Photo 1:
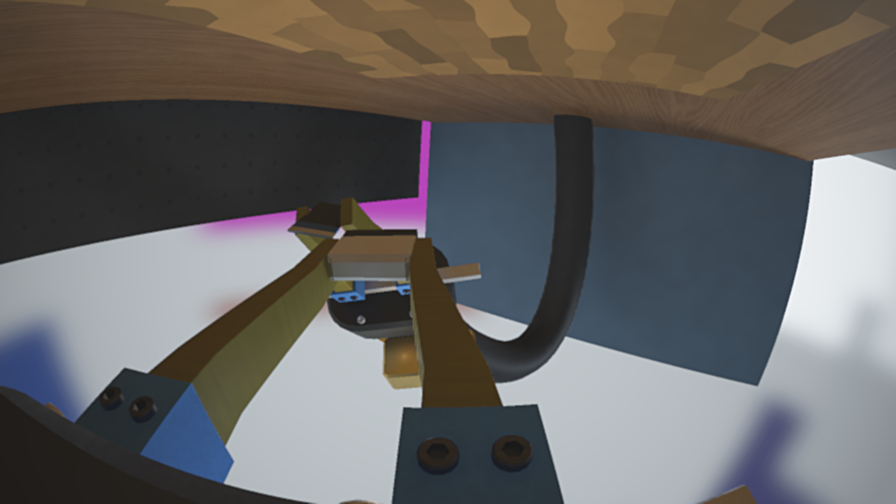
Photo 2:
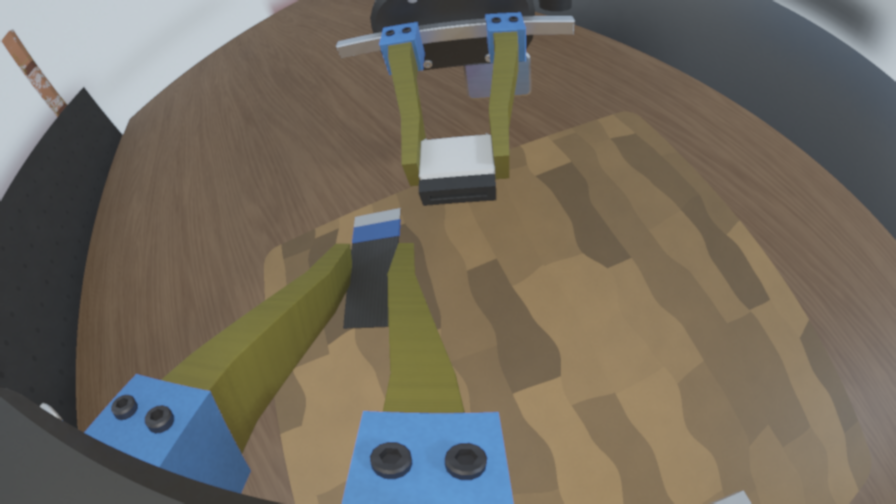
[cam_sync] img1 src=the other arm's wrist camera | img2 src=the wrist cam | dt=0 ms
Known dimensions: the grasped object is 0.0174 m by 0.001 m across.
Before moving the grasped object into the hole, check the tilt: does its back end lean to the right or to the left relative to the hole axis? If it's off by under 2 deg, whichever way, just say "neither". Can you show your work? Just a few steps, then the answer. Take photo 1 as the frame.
Tip at (309, 234)
30 mm back along its center line: (332, 210)
If it were straight, that would be at (333, 211)
The difference has a component of 0.7 px to the left
At about 2.15 px/mm, that's 0.7 / 2.15 = 0.3 mm
Its back end leans asin(0.3 / 30) = 1° that way, so its tip points to the right
Answer: neither

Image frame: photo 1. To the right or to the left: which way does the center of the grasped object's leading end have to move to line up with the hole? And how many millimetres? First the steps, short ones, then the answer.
Tip at (309, 234), hole at (381, 240)
Gap along the axis ≈ 2.8 mm
Pushed straight in, it lands at (306, 236)
Its miss has a component of 75.1 px to the left
Scale that way ≈ 2.74 px/mm
Offset = 75.1 / 2.74 = 27.4 mm
Answer: Right, 27.4 mm

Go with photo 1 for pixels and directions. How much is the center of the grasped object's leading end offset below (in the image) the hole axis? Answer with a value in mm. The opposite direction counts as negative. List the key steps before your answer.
Tip at (309, 234), hole at (381, 240)
Gap along the axis ≈ 2.8 mm
Pushed straight in, it lands at (306, 236)
Its miss has a component of 4.8 px toward the top of the picture
Scale that way ≈ 2.74 px/mm
Offset = 4.8 / 2.74 = 1.8 mm
Answer: -1.8

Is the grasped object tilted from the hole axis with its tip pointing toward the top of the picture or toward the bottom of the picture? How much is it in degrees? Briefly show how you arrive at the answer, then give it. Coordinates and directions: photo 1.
Tip at (309, 234)
30 mm back along its center line: (332, 210)
If it were straight, that would be at (333, 211)
The difference has a component of 1.4 px toward the top of the picture
At about 2.22 px/mm, that's 1.4 / 2.22 = 0.6 mm
Its back end leans asin(0.6 / 30) = 1° that way, so its tip points toward the bottom of the picture
Answer: Down, 1 deg

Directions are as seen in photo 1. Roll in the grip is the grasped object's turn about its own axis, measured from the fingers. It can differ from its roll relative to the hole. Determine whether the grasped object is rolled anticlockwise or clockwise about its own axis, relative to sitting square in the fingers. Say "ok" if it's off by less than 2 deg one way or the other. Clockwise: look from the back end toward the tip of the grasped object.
Anticlockwise

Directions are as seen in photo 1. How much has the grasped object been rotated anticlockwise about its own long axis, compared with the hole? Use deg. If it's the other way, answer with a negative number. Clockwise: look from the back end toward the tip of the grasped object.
11
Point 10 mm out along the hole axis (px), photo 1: (386, 231)
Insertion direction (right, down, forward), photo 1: [0.01, 0.37, -0.93]
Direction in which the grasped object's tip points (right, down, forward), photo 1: [0.02, 0.39, -0.92]
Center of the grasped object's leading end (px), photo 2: (377, 213)
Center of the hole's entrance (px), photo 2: (458, 196)
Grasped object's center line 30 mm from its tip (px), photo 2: (369, 299)
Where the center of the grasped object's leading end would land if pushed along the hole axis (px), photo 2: (378, 206)
